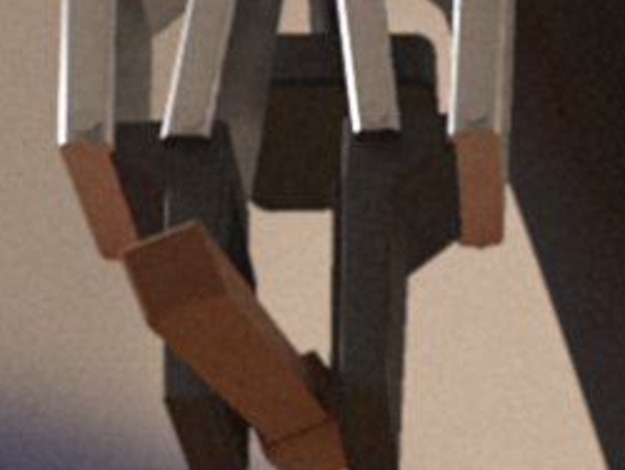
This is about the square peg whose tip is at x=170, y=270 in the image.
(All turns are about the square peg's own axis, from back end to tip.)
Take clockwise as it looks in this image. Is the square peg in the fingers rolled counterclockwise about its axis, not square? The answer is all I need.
yes
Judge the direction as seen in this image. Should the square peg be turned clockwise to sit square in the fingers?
yes
